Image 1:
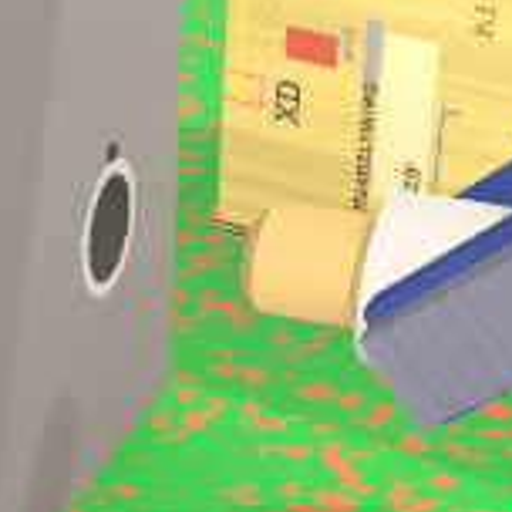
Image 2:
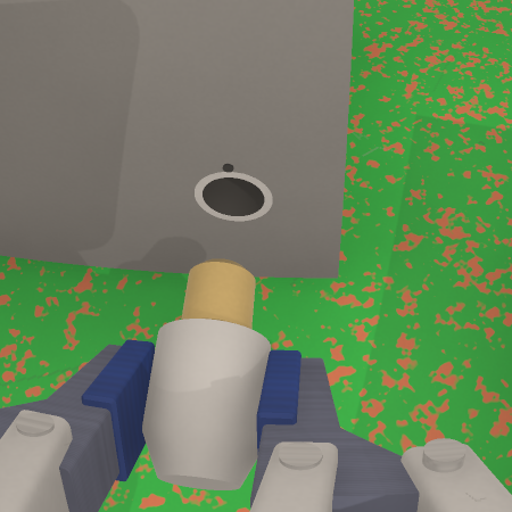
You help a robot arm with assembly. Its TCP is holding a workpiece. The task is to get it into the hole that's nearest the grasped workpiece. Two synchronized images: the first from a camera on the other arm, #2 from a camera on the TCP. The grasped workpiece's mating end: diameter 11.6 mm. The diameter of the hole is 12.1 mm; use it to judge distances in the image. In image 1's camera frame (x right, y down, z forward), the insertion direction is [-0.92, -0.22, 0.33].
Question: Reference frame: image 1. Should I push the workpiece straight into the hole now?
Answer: Yes. It's lined up and straight, so guide it straight in.
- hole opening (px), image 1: (109, 228)
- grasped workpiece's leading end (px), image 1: (253, 253)
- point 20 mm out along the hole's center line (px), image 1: (284, 259)
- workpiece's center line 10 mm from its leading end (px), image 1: (344, 270)
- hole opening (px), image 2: (233, 197)
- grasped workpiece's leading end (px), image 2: (223, 270)
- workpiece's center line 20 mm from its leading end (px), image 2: (210, 377)
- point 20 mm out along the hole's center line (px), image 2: (221, 287)
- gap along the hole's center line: 16.6 mm
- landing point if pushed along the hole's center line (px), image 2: (233, 197)
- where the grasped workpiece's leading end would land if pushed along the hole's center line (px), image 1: (109, 228)
